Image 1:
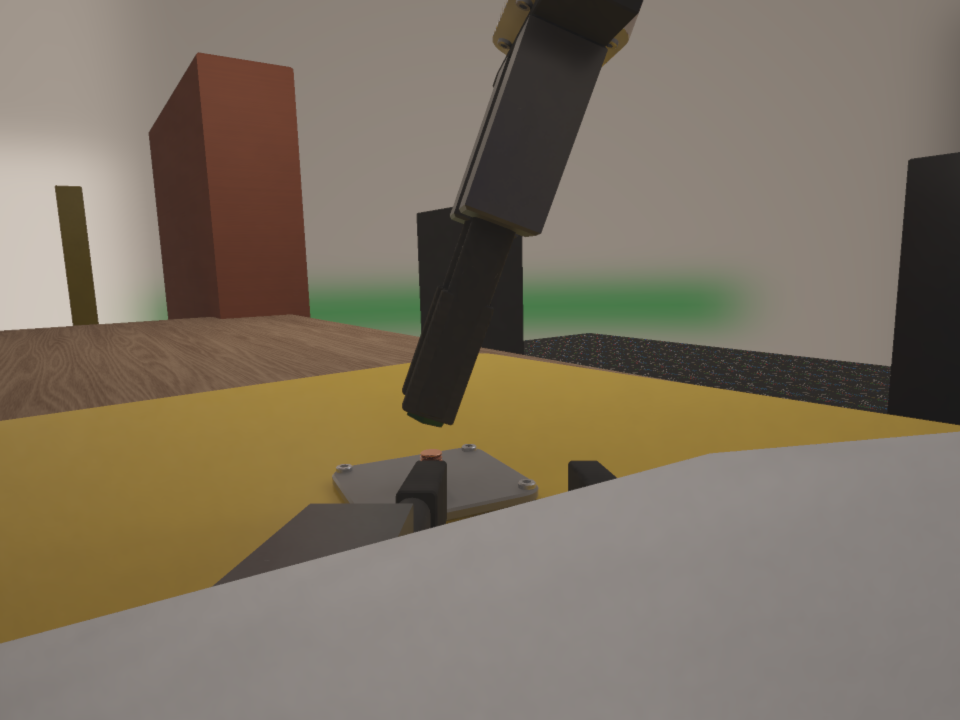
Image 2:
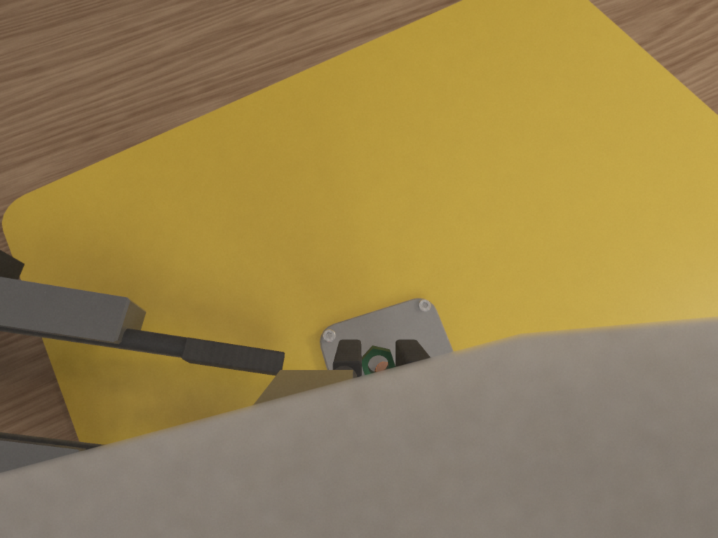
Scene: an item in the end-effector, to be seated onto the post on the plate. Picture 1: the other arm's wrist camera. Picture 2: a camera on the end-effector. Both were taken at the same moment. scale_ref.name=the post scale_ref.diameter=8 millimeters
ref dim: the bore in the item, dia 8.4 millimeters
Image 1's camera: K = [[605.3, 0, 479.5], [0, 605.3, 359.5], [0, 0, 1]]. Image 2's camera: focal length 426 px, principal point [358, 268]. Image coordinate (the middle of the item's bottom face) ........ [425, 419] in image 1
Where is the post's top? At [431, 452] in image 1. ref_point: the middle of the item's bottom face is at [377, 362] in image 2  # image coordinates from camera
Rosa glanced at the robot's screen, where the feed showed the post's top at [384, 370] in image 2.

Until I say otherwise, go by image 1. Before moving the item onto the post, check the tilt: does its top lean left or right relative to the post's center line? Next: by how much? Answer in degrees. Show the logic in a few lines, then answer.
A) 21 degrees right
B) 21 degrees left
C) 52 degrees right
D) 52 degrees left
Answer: Lower end at [425, 419]
10 mm back along its center line: [435, 392]
If it were straight, that would be at [424, 391]
The difference has a component of 10.5 px right
At about 2.9 px/mm, that's 10.5 / 2.9 = 3.6 mm
Its top leans asin(3.6 / 10) = 21° that way, so its lower end points left
Answer: A
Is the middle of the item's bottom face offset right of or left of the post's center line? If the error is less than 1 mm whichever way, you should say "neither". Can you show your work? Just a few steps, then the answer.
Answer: Lower end at [425, 419], post at [431, 452]
Gap along the axis ≈ 13.0 mm
Pushed straight on, it lands at [427, 455]
Its miss has a component of 4.2 px left
Scale that way ≈ 2.83 px/mm
Offset = 4.2 / 2.83 = 1.5 mm
Answer: Left
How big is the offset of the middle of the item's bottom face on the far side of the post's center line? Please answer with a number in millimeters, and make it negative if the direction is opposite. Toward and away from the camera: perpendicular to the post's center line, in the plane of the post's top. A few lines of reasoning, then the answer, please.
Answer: Lower end at [425, 419], post at [431, 452]
Gap along the axis ≈ 13.0 mm
Pushed straight on, it lands at [427, 455]
Its miss has a component of 3.2 px toward the camera
Scale that way ≈ 0.86 px/mm
Offset = 3.2 / 0.86 = 3.7 mm
Answer: -3.7
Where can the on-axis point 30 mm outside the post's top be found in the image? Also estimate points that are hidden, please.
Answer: [427, 369]
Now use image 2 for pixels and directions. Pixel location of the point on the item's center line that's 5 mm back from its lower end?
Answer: [378, 364]
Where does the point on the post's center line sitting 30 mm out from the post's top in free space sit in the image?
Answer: [390, 359]
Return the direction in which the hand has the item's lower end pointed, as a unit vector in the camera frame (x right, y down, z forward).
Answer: [0.00, 0.00, 1.00]
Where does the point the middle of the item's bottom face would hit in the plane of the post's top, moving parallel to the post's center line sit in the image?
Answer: [376, 366]
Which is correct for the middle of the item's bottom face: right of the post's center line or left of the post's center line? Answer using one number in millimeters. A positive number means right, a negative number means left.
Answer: -3.7
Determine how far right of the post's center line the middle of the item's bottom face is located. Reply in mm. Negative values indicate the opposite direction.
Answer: -3.7
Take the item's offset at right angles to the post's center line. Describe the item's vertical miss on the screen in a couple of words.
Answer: Too far up
